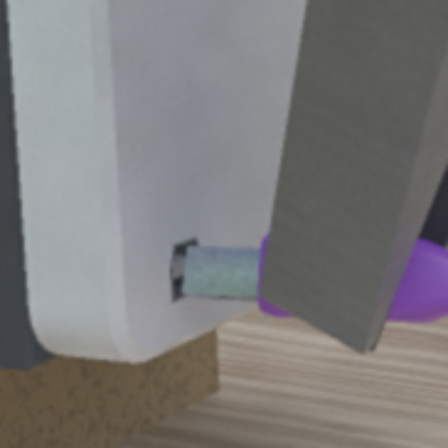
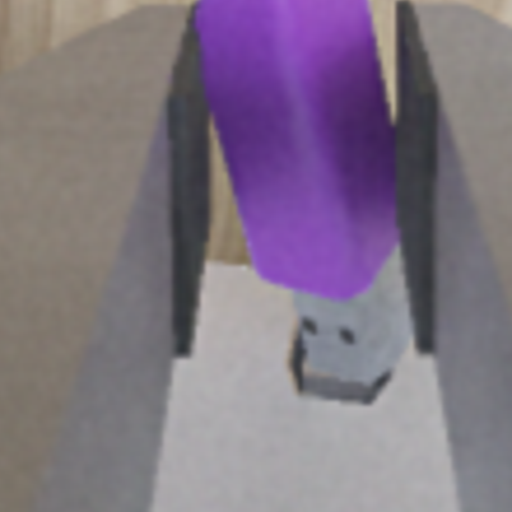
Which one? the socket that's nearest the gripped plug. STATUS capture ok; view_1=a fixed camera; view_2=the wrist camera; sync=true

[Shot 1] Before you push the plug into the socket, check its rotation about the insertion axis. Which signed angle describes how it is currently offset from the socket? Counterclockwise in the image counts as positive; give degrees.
-19°
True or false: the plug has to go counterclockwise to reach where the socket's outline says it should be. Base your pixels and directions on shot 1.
True.
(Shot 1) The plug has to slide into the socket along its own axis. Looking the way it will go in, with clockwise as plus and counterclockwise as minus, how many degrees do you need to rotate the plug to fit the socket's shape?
-19°
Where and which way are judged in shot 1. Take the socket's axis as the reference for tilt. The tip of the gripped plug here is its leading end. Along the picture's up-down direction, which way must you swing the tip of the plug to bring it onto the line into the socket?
Upward
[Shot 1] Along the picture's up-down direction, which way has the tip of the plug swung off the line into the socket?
Downward
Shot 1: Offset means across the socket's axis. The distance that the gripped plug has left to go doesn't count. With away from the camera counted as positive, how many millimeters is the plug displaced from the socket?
-1.6 mm
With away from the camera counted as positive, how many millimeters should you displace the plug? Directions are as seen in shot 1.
1.6 mm
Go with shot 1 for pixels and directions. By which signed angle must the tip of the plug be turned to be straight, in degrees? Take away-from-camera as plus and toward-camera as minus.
+10°
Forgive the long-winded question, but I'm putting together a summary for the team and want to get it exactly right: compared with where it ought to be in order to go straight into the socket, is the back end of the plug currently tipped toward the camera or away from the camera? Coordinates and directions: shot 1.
Away
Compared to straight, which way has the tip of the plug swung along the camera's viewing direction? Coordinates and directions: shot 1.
Toward the camera
